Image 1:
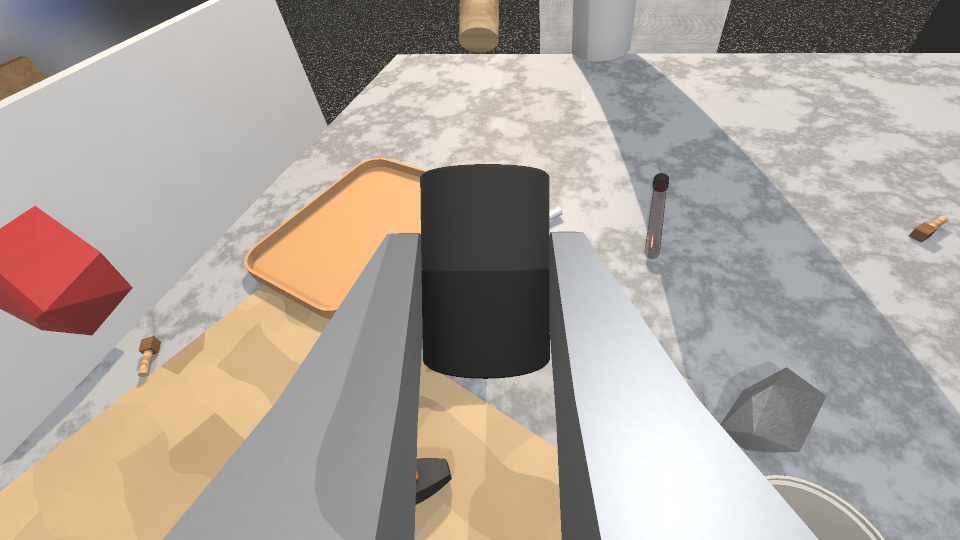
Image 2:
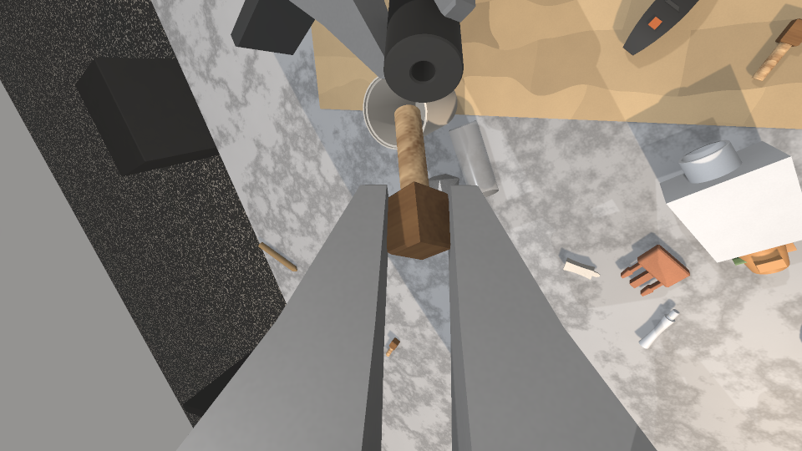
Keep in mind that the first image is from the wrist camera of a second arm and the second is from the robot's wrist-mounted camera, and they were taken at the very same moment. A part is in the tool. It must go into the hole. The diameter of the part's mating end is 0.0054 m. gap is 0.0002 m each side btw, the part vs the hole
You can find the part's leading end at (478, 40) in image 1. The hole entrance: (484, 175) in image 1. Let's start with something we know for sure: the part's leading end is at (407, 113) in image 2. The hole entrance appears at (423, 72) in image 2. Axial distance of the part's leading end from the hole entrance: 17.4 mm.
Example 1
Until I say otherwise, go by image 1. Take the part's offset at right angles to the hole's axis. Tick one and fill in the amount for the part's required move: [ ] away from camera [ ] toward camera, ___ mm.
Away from camera, 4.9 mm

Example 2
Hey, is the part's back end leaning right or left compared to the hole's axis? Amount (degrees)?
1° right

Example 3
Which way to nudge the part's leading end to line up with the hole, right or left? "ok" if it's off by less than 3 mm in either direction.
ok

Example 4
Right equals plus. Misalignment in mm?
-0.6 mm

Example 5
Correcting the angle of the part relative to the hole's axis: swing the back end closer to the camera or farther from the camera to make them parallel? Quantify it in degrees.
9° closer

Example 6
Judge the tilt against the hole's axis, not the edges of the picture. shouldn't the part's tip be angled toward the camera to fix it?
no
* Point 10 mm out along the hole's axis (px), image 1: (484, 107)
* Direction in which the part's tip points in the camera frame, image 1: [-0.01, 0.99, -0.11]
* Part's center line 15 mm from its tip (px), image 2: (413, 177)
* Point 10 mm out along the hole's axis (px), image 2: (423, 102)
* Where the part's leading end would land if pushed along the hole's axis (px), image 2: (409, 59)
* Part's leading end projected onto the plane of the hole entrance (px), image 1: (480, 169)
